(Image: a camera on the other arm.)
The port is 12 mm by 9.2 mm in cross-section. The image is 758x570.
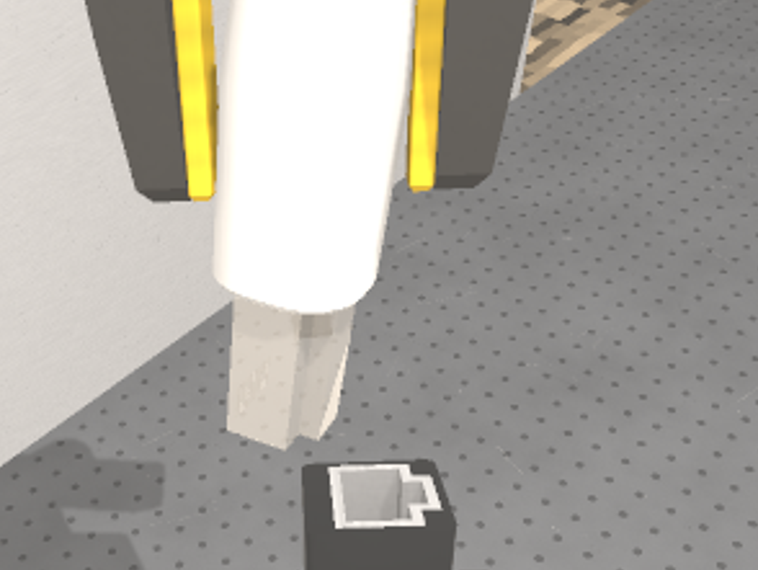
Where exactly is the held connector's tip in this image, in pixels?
(279,413)
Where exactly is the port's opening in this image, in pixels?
(373,494)
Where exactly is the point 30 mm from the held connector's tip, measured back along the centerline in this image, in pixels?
(313,97)
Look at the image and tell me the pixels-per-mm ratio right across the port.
9.0
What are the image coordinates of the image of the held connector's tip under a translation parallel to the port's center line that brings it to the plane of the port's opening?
(282,498)
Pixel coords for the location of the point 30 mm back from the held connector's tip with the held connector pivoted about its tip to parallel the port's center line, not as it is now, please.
(267,84)
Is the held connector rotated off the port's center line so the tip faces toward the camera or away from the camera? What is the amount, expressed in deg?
Away, 11°
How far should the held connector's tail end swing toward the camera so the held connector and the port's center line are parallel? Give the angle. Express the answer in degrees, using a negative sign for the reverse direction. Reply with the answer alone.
-11
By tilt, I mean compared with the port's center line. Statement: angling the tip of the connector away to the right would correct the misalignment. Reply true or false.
true
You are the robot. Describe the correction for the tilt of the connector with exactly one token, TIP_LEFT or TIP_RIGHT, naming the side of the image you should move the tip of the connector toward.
TIP_RIGHT
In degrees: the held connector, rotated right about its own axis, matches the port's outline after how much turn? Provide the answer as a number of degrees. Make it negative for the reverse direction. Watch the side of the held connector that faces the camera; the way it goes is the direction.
24
